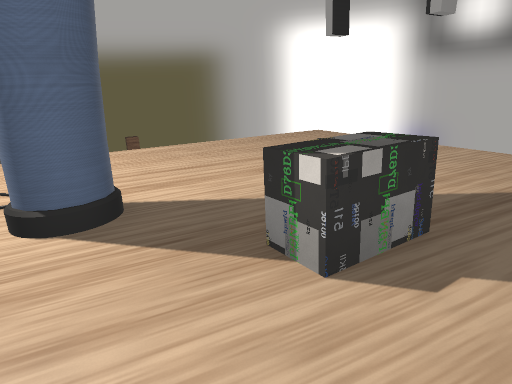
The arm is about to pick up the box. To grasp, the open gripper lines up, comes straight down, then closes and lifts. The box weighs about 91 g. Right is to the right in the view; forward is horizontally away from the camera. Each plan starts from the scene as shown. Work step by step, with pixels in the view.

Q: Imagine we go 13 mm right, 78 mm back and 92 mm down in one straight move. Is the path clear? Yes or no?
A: Path of the gripper's tip: (381, 26) to (455, 209)
Height above the table: 134 mm to 42 mm
After 90 mm, a finger hits the box at (370, 147).
Answer: No

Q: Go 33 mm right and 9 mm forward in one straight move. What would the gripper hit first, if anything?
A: Path of the gripper's tip: (381, 26) to (429, 26)
Height above the table: 134 mm to 134 mm
Nothing is in the way.
Answer: Nothing
